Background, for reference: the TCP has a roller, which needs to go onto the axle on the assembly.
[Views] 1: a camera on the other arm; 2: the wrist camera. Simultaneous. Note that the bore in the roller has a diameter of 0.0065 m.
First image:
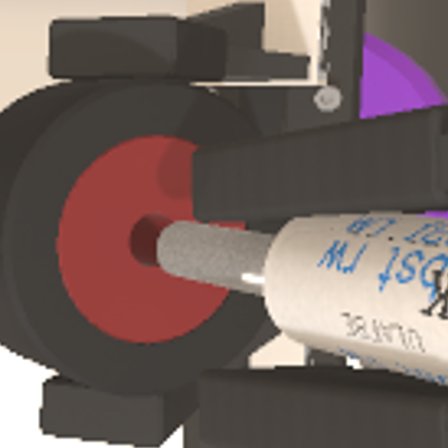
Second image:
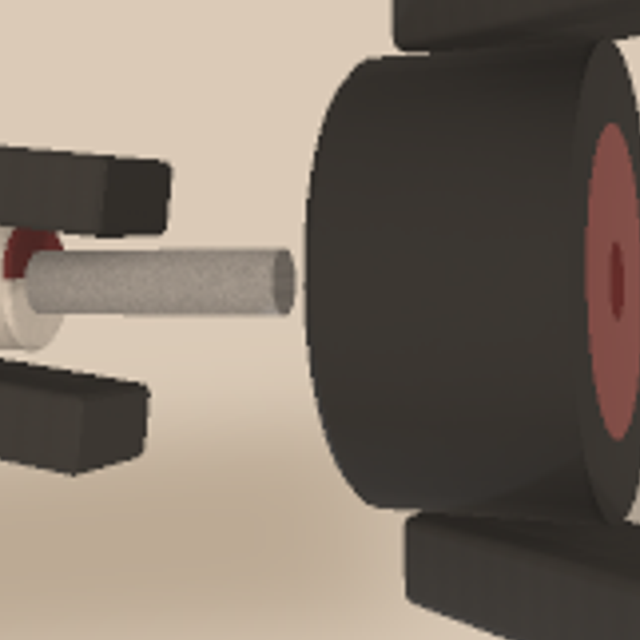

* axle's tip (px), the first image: (181, 248)
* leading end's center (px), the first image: (153, 240)
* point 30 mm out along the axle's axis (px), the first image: (61, 224)
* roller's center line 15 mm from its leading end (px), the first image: (94, 228)
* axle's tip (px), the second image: (284, 281)
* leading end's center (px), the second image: (375, 281)
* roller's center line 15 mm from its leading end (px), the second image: (562, 281)
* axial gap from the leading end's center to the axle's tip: 8.6 mm
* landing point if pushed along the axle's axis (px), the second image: (278, 282)
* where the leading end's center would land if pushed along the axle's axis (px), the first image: (193, 247)
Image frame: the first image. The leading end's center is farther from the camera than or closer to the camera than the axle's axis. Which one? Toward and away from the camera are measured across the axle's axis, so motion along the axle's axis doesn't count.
farther
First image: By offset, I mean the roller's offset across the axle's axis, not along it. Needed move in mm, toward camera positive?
1.5 mm
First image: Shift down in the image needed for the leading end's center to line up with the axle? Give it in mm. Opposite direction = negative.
0.3
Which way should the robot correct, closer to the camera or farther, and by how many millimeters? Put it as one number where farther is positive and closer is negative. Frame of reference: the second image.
+1.6 mm
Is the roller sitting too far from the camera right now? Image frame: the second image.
No
